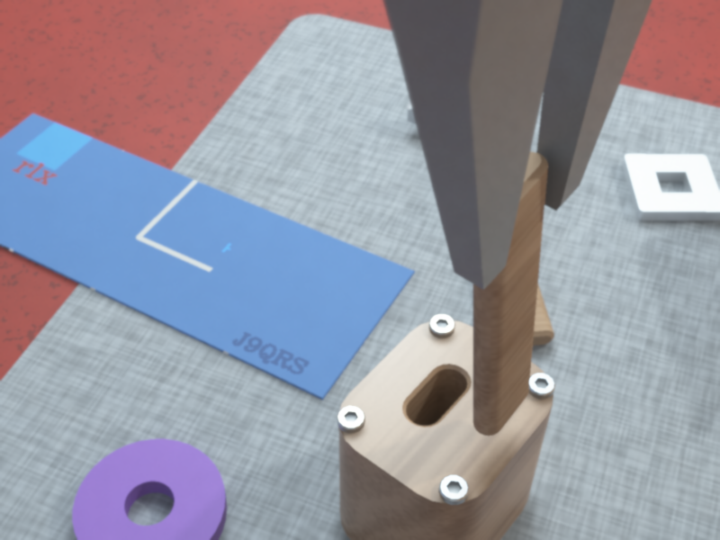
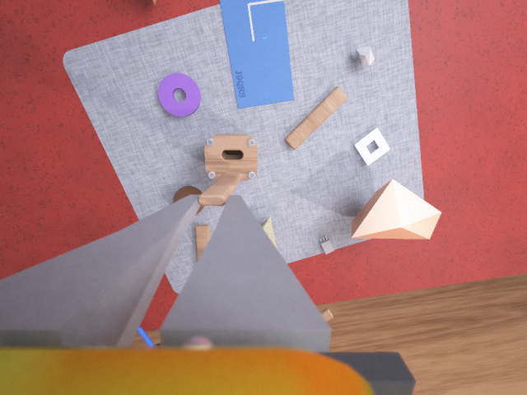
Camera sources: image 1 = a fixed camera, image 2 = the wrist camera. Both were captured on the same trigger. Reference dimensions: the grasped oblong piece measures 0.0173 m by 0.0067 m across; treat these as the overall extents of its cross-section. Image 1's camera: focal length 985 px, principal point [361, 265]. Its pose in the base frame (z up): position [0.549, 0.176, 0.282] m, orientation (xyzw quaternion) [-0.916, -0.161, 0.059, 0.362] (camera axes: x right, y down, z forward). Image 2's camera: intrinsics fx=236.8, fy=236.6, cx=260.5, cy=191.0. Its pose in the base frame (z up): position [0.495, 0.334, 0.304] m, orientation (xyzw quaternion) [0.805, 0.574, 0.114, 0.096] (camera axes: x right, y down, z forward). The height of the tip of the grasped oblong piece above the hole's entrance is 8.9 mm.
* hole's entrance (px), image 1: [437, 394]
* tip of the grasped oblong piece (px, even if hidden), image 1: [501, 408]
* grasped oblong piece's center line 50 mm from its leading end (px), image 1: [507, 275]
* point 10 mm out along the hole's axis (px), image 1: [439, 369]
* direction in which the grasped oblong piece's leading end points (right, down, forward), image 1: [0.09, 0.62, 0.78]
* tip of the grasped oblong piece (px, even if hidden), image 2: [232, 175]
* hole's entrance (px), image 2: [232, 155]
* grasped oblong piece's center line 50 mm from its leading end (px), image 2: [221, 189]
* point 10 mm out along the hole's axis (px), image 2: [231, 156]
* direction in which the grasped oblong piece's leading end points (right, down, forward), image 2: [0.05, -0.26, 0.96]
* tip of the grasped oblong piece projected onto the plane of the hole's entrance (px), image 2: [233, 173]
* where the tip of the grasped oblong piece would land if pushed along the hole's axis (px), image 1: [496, 430]

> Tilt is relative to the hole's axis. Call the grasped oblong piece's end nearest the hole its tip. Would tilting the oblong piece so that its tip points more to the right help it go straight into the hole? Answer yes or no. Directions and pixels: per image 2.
no

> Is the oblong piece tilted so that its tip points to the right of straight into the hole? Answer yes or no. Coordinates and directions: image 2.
yes

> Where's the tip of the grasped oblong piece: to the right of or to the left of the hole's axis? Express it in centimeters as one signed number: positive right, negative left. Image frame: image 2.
+0.04

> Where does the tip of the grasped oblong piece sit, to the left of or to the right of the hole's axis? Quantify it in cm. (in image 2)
right, 0.04 cm

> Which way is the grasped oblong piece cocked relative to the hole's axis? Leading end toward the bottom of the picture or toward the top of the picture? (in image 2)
down

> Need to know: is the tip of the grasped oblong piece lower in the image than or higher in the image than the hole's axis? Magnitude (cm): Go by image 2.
lower, 1.70 cm

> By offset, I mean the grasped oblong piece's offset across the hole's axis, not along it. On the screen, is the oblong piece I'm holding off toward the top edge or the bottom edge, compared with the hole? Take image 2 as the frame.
bottom
